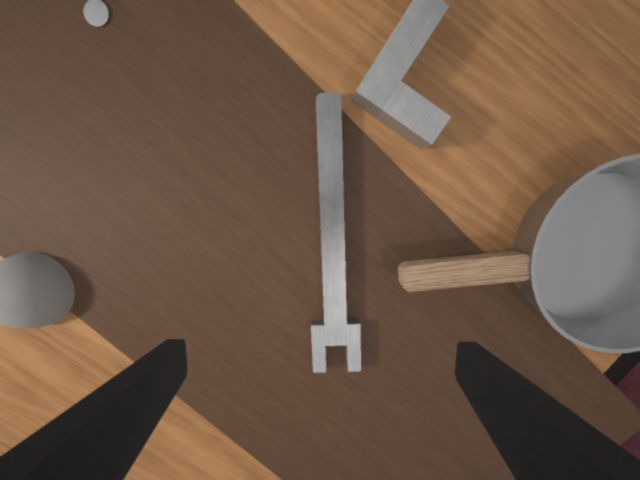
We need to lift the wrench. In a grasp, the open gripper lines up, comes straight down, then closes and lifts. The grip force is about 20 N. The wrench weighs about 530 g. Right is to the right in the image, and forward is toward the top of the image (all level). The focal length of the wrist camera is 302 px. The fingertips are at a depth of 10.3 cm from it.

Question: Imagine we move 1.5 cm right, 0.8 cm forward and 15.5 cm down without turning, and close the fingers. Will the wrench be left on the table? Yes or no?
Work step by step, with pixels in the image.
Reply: Open fingertips: (285, 246) and (394, 247)
Their height above the table: 1.9 cm
Way in: clear.
Between the pads: nothing. They close 0.7 cm short of it.
Answer: Yes

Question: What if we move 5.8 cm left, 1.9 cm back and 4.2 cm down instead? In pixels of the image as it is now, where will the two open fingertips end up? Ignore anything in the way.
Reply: (109, 344) and (297, 346)

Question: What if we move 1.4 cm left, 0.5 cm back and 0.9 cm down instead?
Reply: (160, 354) and (405, 356)
